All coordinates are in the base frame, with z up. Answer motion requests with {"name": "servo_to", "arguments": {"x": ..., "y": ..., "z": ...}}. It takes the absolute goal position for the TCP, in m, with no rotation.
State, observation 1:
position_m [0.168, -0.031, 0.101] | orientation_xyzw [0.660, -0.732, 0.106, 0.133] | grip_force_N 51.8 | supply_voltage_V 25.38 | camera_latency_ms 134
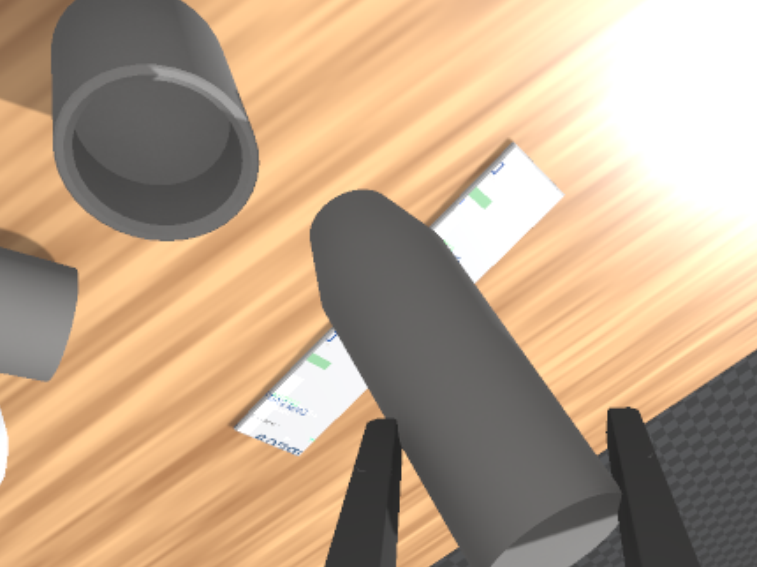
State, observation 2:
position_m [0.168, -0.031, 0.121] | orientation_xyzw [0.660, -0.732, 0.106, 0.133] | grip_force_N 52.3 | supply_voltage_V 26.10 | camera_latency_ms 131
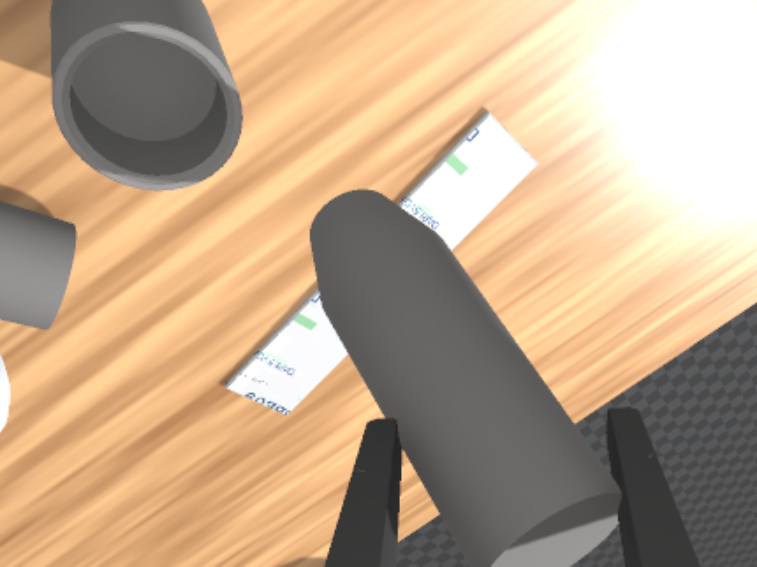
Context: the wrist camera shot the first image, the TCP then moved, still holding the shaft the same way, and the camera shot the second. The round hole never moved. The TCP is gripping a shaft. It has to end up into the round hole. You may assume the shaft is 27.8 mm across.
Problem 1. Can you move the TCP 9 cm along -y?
{"name": "servo_to", "arguments": {"x": 0.168, "y": -0.121, "z": 0.121}}
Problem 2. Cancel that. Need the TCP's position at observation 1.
[0.168, -0.031, 0.101]
